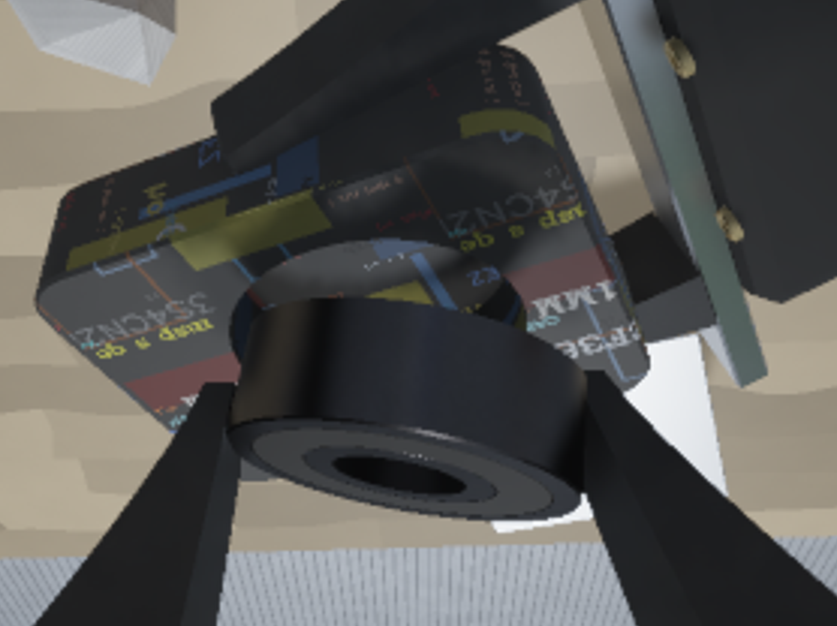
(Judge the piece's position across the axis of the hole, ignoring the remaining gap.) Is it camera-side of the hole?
Yes.
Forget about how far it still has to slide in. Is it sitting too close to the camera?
Yes
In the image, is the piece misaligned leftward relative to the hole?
No
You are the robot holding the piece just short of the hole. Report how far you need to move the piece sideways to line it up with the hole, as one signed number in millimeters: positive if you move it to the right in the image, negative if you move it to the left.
-4.1 mm
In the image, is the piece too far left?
No
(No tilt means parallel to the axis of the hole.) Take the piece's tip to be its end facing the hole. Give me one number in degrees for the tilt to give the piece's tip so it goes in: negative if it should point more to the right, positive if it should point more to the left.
+12°
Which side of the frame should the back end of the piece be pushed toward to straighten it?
Right
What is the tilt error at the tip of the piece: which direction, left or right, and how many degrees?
Right, 12°
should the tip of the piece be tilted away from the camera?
yes
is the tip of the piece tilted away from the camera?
no
